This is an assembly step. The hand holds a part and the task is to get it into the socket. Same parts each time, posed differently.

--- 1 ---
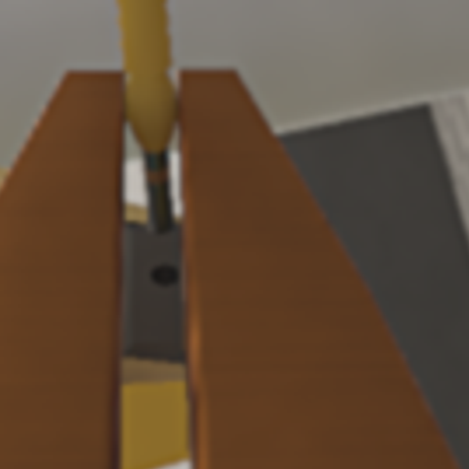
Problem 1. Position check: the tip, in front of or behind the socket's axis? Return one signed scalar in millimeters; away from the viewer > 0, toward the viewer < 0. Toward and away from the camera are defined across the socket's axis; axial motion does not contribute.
-1.2

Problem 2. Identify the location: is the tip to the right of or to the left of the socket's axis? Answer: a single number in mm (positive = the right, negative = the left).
-0.4

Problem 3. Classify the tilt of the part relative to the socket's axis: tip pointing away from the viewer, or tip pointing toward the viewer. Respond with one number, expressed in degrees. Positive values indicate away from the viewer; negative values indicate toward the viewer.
-8

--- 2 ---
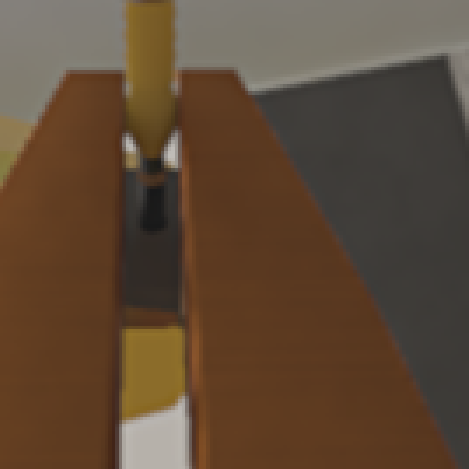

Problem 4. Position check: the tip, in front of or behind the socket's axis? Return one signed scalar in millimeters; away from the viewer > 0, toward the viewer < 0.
-0.1

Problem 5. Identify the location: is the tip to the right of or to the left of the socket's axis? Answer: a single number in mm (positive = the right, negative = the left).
-0.1

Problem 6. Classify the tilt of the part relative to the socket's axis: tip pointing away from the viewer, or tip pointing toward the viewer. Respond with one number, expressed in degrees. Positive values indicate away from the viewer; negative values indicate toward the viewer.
-2

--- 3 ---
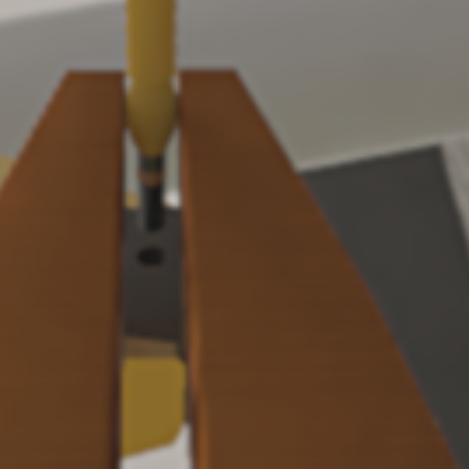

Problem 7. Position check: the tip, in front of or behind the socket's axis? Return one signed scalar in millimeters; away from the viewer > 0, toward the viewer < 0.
-0.1

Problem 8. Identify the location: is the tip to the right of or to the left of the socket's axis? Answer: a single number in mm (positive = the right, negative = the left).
0.0

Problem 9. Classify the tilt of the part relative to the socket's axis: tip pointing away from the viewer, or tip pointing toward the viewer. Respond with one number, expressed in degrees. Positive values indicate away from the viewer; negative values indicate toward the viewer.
0

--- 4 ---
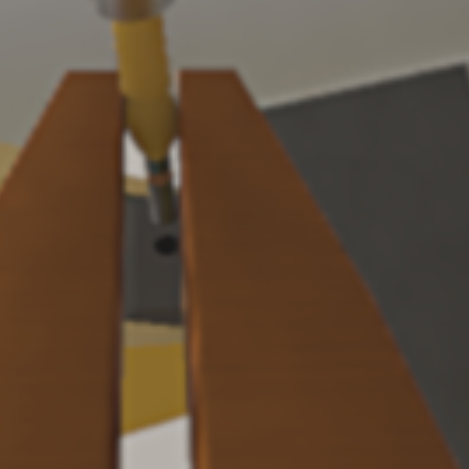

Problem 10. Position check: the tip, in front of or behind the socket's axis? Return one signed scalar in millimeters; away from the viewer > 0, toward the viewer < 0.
-8.5

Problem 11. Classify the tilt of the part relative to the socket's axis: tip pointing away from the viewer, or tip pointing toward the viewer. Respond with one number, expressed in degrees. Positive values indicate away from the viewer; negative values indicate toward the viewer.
3
